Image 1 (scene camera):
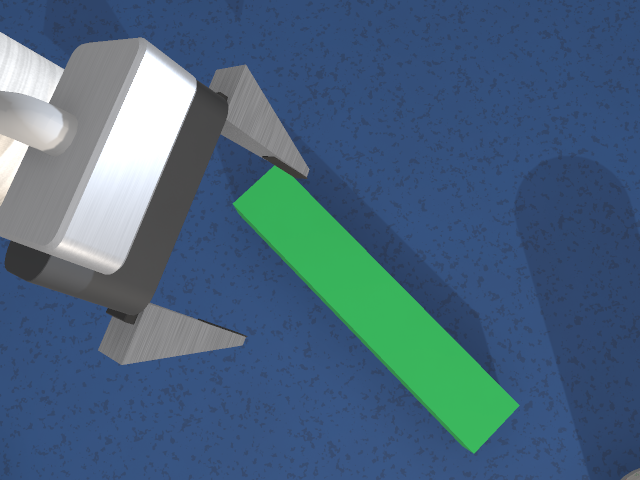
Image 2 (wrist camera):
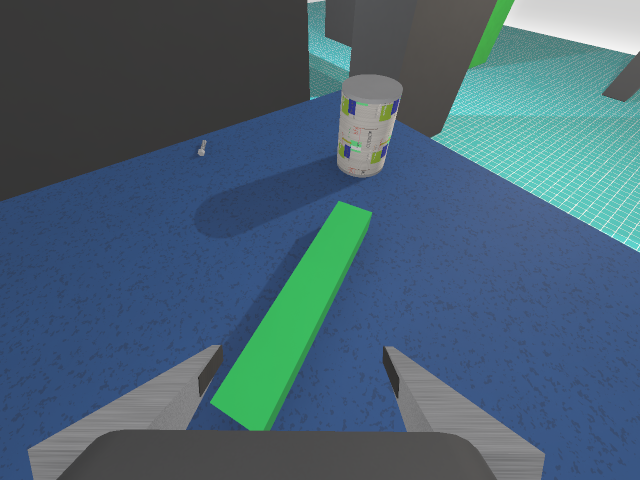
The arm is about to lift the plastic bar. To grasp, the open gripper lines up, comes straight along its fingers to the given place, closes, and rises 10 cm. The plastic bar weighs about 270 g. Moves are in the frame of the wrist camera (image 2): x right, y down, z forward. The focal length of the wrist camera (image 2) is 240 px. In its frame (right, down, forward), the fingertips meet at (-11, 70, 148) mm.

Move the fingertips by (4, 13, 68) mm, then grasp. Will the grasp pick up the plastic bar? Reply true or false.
false

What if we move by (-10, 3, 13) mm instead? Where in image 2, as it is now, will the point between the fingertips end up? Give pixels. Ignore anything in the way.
(288, 347)

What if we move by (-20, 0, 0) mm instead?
(270, 353)
